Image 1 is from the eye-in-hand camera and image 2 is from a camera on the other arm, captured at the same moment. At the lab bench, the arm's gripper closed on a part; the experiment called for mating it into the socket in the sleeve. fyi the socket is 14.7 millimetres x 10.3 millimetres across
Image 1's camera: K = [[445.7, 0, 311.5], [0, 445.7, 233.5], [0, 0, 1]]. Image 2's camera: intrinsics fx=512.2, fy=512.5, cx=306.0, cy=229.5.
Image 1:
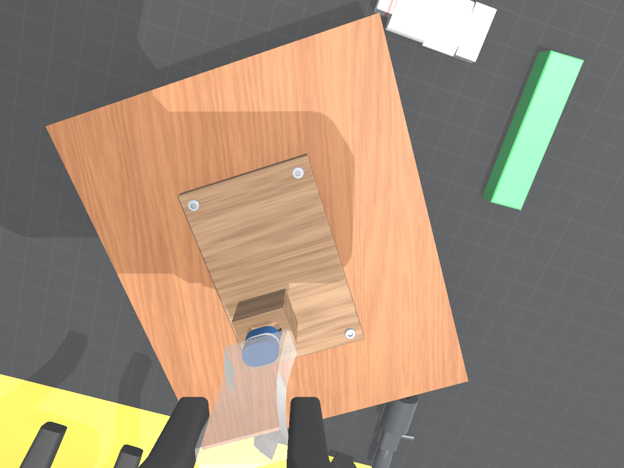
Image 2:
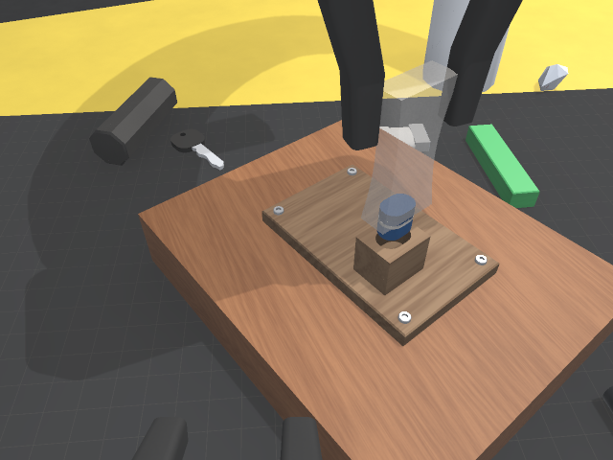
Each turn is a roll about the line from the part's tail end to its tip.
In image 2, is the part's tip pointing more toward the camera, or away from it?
away
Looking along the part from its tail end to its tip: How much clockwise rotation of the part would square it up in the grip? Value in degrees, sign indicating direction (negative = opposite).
+17
